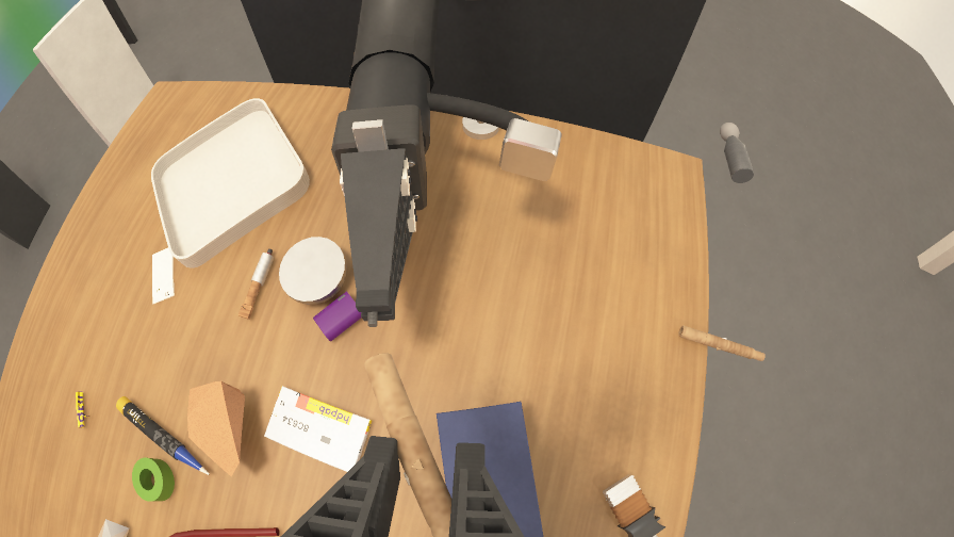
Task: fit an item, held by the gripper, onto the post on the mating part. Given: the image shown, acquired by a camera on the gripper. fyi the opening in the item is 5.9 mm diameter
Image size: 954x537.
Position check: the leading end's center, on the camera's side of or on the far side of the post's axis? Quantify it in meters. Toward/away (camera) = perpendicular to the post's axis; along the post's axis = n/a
camera's side, 0.0883 m
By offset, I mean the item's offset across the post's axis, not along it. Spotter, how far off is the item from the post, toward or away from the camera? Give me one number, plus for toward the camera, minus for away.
+88.3 mm
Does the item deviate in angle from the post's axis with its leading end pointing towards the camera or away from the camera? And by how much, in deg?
away, 6°
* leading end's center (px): (377, 359)
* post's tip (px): (372, 325)
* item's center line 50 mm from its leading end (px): (436, 505)
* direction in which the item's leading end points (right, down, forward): [-0.41, -0.79, 0.46]
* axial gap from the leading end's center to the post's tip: 0.0453 m
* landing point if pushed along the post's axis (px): (381, 240)
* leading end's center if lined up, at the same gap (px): (371, 406)
